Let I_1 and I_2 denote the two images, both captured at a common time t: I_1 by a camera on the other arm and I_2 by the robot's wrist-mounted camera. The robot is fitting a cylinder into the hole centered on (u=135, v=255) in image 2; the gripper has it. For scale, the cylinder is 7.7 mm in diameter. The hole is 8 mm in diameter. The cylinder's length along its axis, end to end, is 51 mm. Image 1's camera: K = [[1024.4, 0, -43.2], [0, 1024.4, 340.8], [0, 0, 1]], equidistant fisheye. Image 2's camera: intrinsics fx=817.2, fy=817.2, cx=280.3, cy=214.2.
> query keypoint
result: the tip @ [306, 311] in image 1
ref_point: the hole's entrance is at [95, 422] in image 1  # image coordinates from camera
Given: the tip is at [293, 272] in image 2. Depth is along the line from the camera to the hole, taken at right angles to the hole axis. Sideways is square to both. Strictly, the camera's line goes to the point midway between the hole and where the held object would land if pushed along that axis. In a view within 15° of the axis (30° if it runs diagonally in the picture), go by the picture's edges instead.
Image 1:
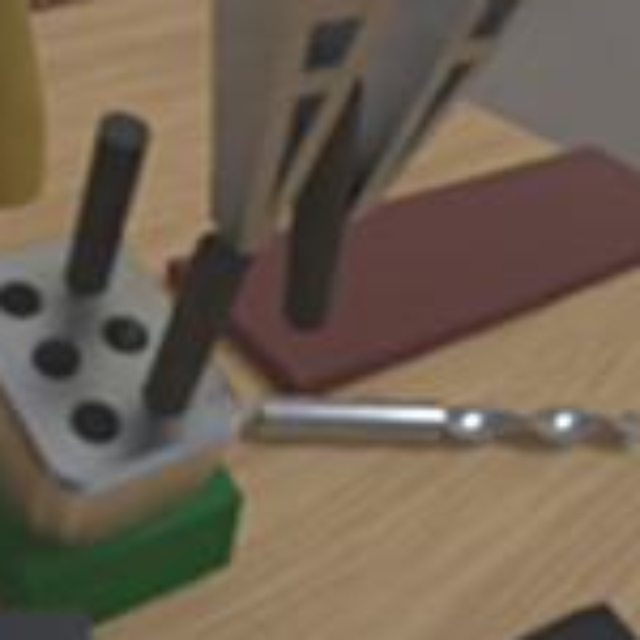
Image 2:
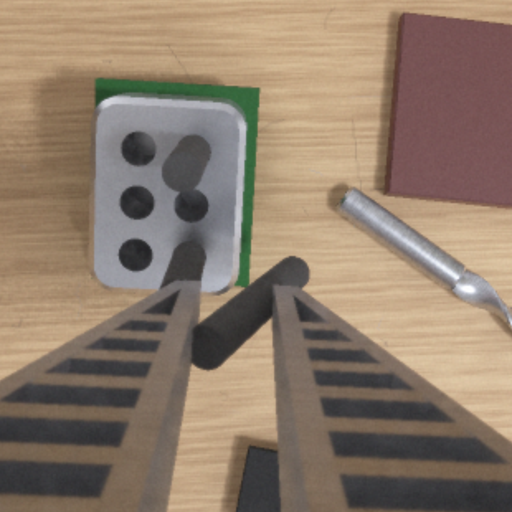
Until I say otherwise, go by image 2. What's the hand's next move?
Tilt the cylinder's tail end 19° right, pivoting on its tip. Shift the cylinder 36.3 mm left and 2.1 mm up in the image. Then slide it straight in.
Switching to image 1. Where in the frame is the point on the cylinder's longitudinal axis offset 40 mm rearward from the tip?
[324, 147]
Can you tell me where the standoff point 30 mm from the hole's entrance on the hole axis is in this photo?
[139, 287]
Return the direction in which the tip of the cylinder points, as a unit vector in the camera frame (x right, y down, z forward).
[0.23, 0.47, 0.85]
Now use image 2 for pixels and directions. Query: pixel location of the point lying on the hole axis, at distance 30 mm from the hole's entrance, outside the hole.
[114, 292]
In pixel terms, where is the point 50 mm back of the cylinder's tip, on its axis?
[208, 345]
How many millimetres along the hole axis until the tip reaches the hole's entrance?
9.3 mm
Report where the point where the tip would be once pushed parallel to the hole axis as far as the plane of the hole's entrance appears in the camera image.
[291, 262]
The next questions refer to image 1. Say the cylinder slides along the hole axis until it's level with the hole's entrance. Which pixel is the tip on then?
[287, 348]
